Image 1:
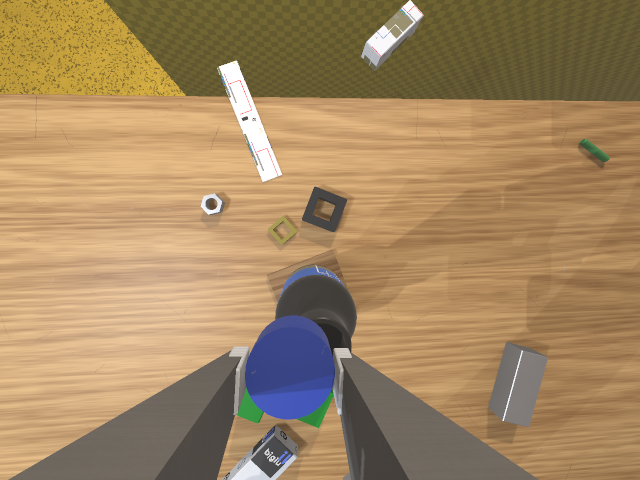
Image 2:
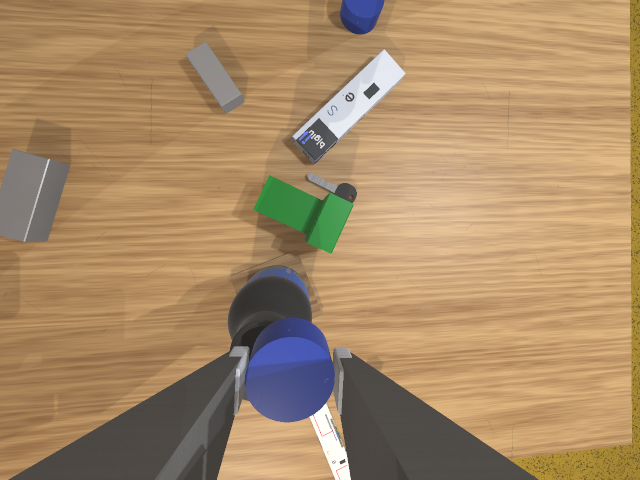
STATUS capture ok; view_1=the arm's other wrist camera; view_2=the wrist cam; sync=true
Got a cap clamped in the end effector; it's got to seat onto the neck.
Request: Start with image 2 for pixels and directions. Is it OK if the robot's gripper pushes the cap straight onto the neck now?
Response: Not yet. Tilt the cap's tail end 3.9° nearer to the camera, pivoting on its leading end. Shift the cap 13 mm to the left and 2 mm further from the camera. Then slide it straight on.
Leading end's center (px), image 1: [292, 353]
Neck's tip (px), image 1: [321, 348]
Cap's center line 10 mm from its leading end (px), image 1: [291, 363]
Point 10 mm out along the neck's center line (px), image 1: [322, 358]
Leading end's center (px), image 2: [291, 354]
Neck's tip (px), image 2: [262, 352]
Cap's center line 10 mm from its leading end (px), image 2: [290, 366]
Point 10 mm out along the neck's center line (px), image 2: [259, 362]
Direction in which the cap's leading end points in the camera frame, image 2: [-0.11, -0.08, 0.99]
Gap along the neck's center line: 4 mm
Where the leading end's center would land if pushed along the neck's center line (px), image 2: [291, 350]
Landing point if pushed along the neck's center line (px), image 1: [292, 349]
